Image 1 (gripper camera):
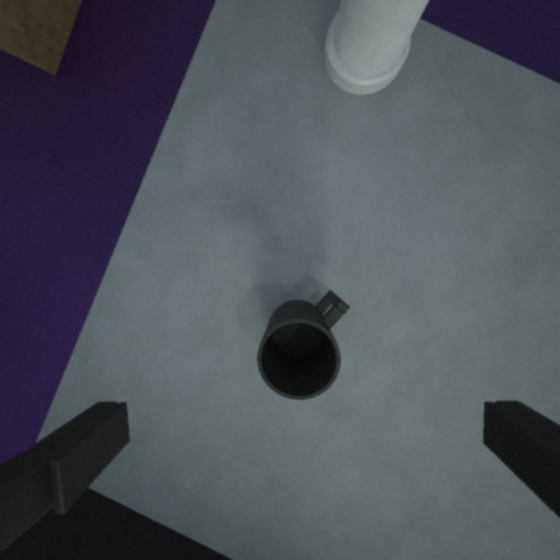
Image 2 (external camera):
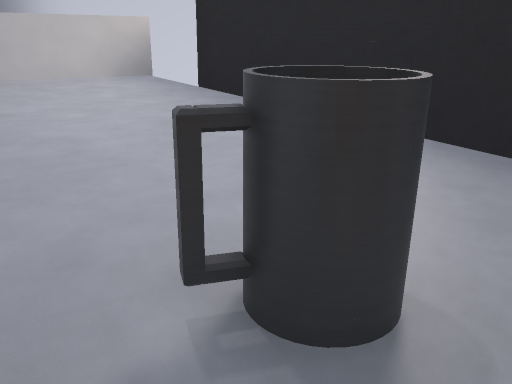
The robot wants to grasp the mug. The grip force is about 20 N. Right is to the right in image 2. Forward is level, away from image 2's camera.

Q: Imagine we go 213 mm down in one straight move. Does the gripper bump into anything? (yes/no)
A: no
